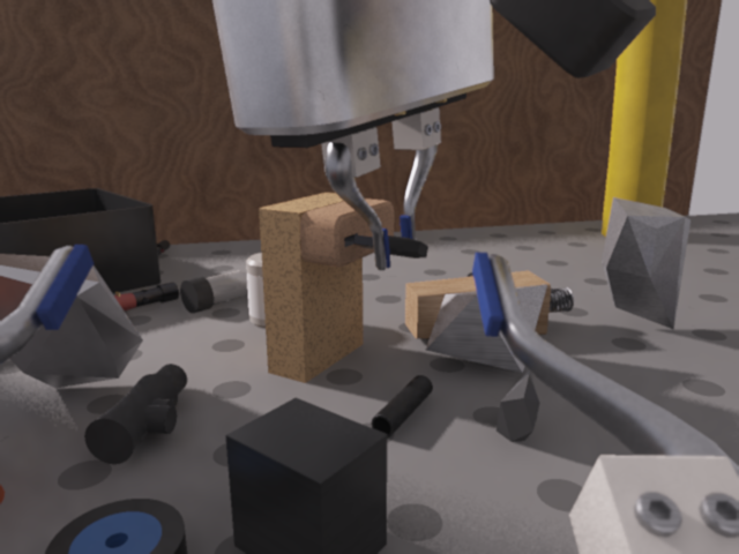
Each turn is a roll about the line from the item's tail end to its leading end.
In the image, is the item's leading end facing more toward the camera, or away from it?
away
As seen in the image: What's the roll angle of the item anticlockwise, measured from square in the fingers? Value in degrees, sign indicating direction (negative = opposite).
-31.0
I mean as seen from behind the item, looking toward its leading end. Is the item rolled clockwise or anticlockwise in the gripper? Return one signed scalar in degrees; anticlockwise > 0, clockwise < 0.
-31.0
